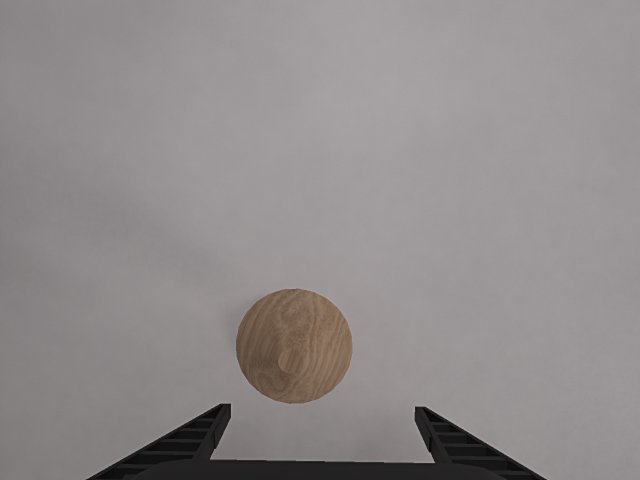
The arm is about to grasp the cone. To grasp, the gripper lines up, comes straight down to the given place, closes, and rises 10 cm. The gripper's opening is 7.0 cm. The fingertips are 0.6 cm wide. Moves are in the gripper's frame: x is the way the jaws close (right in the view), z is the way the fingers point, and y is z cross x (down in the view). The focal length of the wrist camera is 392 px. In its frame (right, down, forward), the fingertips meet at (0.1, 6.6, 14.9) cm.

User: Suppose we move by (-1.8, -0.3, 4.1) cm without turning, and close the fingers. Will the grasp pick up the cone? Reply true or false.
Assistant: false
